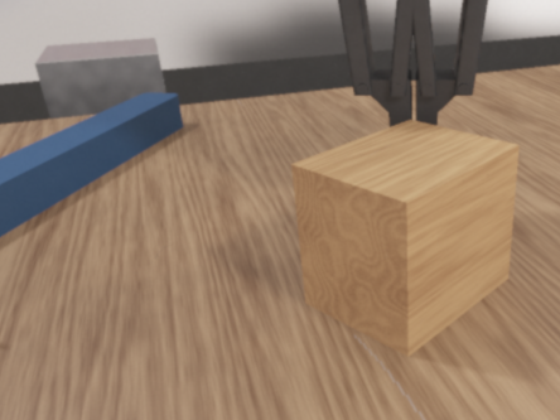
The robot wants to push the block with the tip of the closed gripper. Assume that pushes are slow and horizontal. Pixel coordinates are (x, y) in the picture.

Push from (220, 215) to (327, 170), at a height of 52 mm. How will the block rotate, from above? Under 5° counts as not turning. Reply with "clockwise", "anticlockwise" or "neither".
clockwise
